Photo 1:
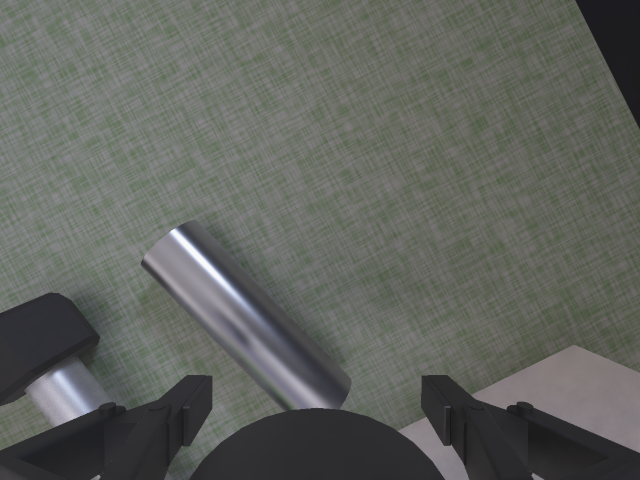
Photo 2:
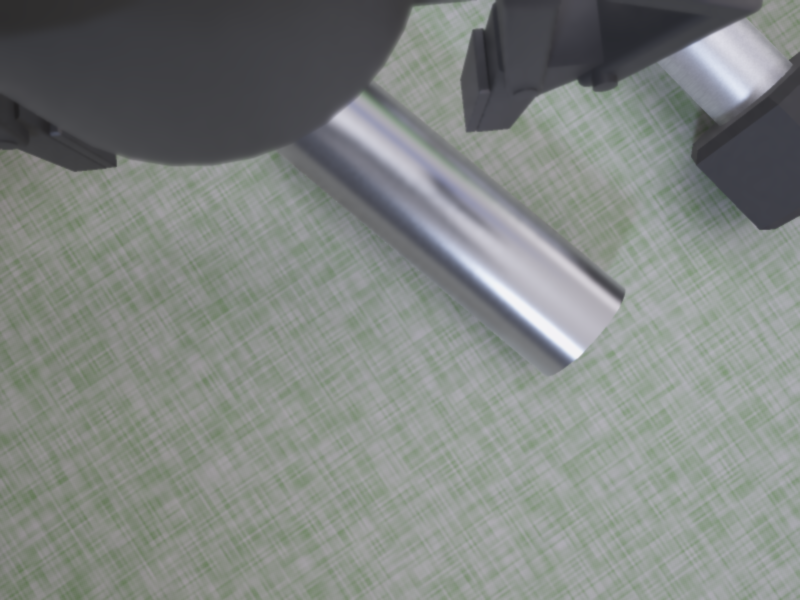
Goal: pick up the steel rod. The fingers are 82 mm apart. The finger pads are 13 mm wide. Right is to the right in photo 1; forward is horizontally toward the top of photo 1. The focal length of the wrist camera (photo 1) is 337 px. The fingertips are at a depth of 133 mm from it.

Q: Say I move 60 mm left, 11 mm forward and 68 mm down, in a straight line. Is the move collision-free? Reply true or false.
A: false

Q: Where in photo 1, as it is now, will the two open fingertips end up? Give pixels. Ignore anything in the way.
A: (146, 320) and (284, 320)
